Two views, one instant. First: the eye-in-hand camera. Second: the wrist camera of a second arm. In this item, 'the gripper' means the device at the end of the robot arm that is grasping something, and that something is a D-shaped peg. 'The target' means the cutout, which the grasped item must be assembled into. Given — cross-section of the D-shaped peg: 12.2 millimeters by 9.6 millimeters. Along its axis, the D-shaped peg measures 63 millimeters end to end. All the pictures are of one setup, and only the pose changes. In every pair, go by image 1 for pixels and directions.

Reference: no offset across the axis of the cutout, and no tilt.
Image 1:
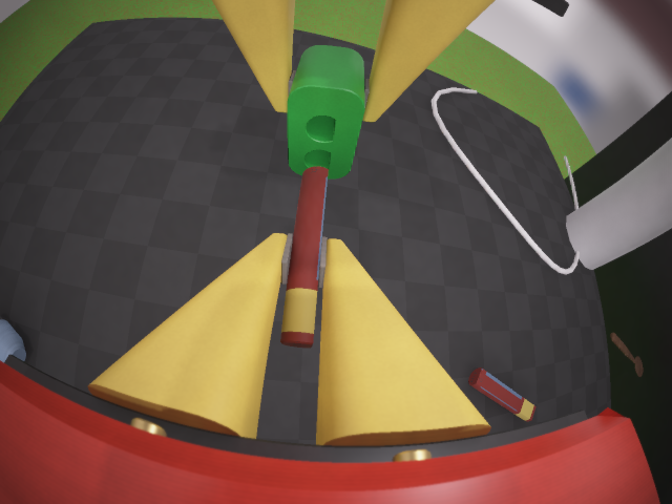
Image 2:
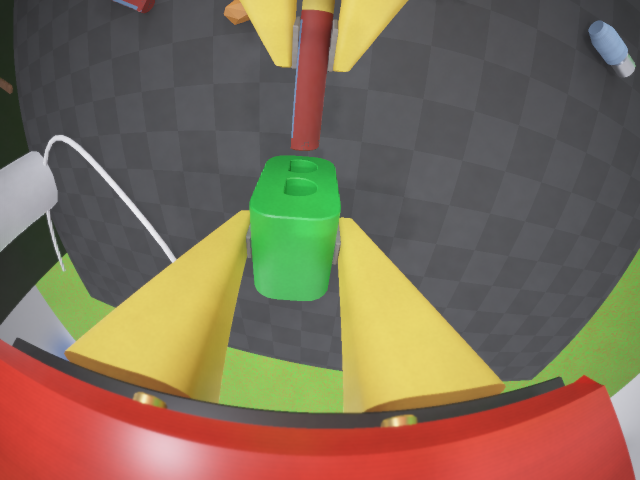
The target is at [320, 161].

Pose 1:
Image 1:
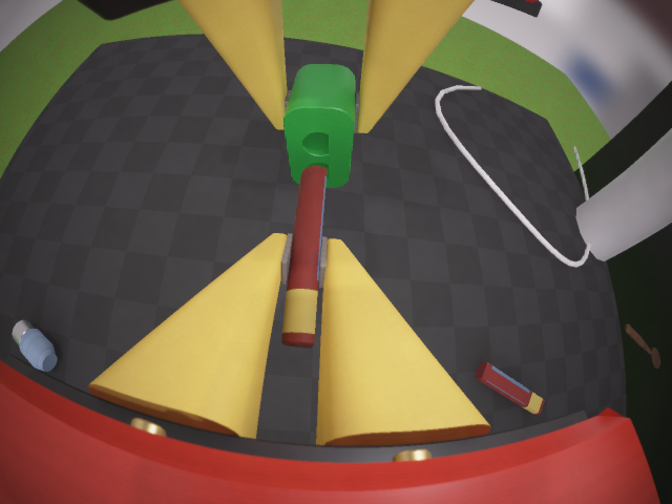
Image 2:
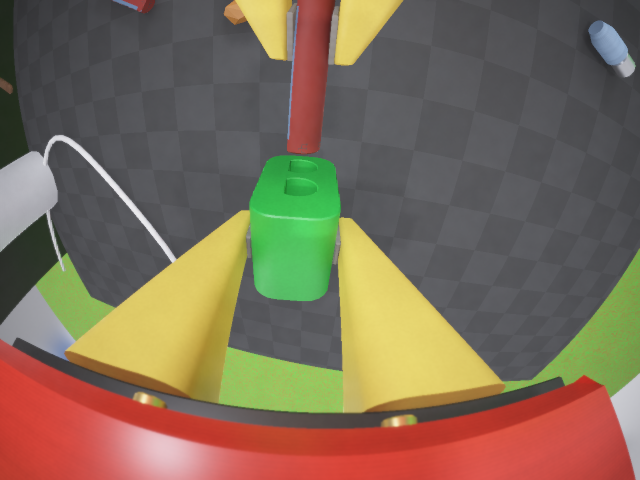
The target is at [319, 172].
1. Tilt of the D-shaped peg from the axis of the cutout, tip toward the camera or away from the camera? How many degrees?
0°

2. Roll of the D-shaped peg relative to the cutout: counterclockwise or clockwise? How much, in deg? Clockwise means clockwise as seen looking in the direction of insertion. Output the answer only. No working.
5° clockwise

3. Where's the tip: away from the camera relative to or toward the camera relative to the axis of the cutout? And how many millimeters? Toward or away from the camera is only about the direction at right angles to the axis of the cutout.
10.6 mm toward

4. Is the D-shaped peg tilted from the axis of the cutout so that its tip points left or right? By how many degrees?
0°
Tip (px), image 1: [317, 175]
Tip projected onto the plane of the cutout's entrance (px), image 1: [319, 156]
